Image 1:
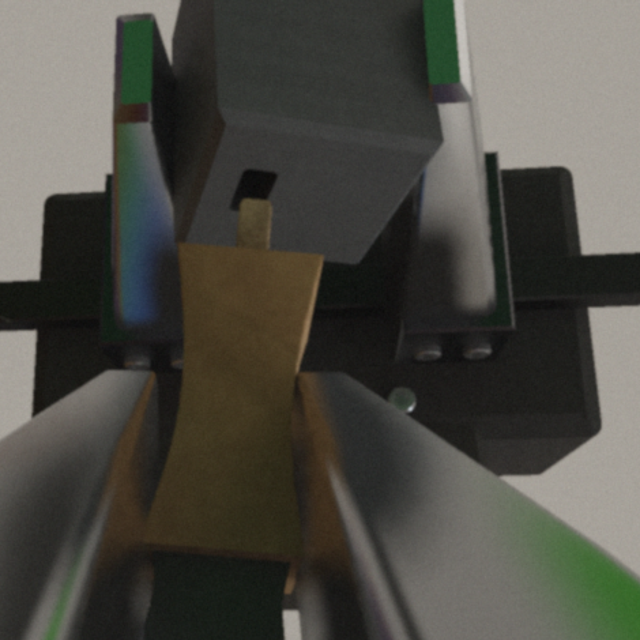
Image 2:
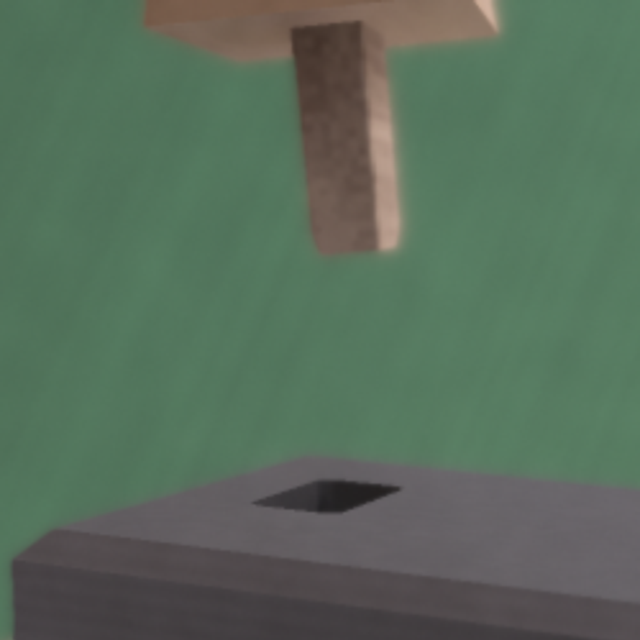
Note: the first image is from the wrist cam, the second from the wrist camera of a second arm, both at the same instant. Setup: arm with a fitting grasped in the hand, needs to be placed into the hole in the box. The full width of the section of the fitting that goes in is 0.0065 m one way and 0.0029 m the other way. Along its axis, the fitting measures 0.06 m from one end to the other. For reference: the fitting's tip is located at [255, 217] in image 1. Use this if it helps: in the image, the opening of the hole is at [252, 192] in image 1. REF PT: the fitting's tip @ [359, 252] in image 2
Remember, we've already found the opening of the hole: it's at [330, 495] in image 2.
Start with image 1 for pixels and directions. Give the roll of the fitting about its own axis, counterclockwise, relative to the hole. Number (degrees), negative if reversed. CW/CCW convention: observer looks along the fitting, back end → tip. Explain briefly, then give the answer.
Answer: Across its tip, its midline runs from [242, 216] to [269, 218]
Matched to the hole, that would run from [242, 214] to [268, 220]
So it's rolled about 14° counterclockwise
So: 14

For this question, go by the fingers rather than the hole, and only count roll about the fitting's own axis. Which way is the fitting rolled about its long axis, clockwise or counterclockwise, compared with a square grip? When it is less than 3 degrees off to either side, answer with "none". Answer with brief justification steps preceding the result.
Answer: Across its tip, its midline runs from [242, 216] to [269, 218]
Square in the fingers, that would run from [242, 216] to [269, 218]
So it's rolled about 0°
So: none

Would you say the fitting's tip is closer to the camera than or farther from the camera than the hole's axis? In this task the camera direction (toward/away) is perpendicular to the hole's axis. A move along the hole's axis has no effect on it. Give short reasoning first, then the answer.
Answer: Image 1: tip at [255, 217], hole at [252, 192]
Image 2: tip at [359, 252], hole at [330, 495]
Let g be the gap along the axis, d the offset away from image 1's camera, and s the offset to the right in image 1
s ≈ 0.1 mm
In image 1 it looks 2.3 mm out along the axis: 0.8 g + 0.6 d = 2.3
In image 2 it looks 10.2 mm out along the axis: 0.99 g - 0.17 d - 0.02 s = 10.2
Solving: g = 8.9 mm, d = -8.1 mm
So: Closer

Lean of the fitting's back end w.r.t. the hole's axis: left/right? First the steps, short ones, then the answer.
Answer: Tip at [255, 217]
30 mm back along its center line: [226, 527]
If it were straight, that would be at [273, 527]
The difference has a component of 47.5 px left
At about 12.31 px/mm, that's 47.5 / 12.31 = 3.9 mm
Its back end leans asin(3.9 / 30) = 7° that way, so its tip points right
So: Left
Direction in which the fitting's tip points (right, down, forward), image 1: [0.08, -0.92, 0.37]
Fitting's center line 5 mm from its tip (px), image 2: [347, 125]
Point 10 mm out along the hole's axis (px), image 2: [336, 228]
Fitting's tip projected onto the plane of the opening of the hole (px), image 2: [353, 464]
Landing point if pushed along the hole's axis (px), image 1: [251, 141]
